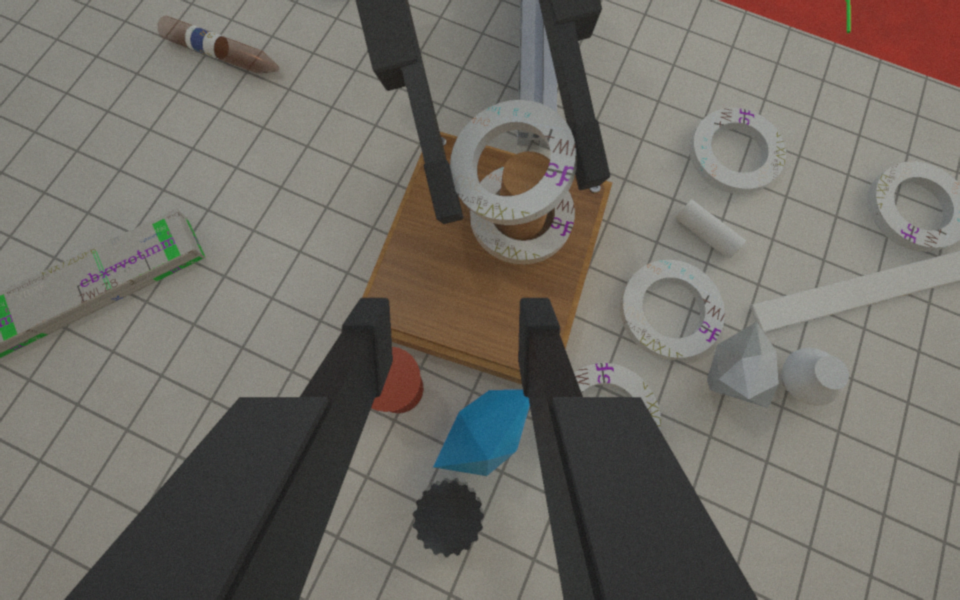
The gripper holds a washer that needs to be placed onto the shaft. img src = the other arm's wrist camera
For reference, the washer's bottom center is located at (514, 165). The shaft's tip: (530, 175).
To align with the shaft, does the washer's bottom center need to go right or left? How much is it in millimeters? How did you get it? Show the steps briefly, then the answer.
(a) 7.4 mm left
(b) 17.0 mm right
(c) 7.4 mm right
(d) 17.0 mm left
Bottom at (514, 165), shaft at (530, 175)
Gap along the axis ≈ 7.6 mm
Pushed straight on, it lands at (512, 175)
Its miss has a component of 17.2 px left
Scale that way ≈ 2.31 px/mm
Offset = 17.2 / 2.31 = 7.4 mm
=> c

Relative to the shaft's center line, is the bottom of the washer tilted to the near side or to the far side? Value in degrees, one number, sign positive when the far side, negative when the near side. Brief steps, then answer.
Bottom at (514, 165)
10 mm back along its center line: (509, 155)
If it were straight, that would be at (516, 152)
The difference has a component of 3.1 px to the near side
At about 2.2 px/mm, that's 3.1 / 2.2 = 1.4 mm
Its upper end leans asin(1.4 / 10) = 8° that way, so its bottom points to the far side
=> +8
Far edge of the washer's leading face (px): (522, 108)
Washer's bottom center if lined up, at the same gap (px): (532, 166)
